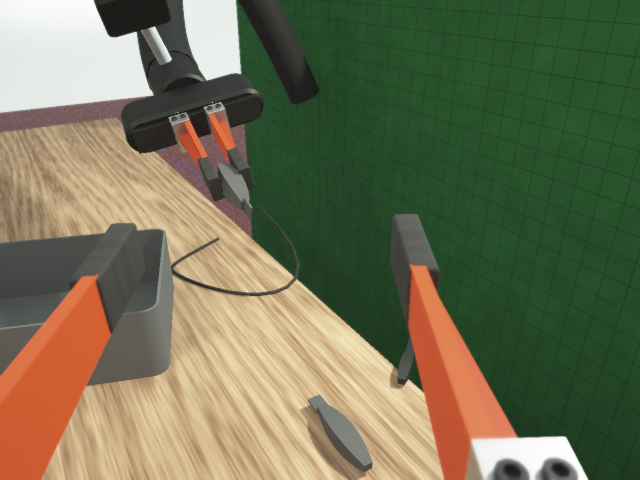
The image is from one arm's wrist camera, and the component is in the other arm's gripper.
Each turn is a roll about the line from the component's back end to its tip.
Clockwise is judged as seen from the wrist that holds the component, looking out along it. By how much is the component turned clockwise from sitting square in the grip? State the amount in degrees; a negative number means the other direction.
-15.2
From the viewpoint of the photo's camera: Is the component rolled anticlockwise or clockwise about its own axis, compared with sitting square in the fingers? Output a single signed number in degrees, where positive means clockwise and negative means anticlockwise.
+15.2
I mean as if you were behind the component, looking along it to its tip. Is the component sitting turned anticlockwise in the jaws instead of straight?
Yes
